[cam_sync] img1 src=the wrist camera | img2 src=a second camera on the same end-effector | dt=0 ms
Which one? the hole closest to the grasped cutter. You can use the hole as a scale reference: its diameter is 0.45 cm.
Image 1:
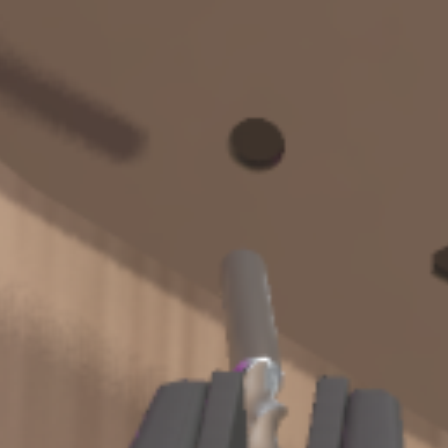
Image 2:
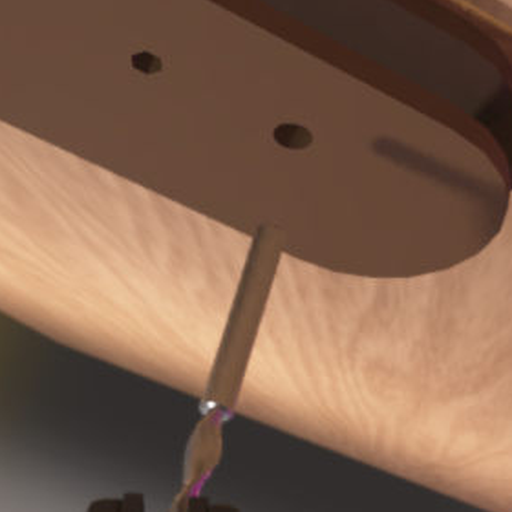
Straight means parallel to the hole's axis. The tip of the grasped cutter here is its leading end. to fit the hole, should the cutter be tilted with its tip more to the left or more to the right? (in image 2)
left

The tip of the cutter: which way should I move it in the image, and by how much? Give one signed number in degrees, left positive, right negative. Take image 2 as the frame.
6°

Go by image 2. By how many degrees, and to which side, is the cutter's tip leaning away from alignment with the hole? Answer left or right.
6 degrees, right

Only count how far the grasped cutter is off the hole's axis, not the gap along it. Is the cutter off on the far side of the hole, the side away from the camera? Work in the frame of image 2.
No
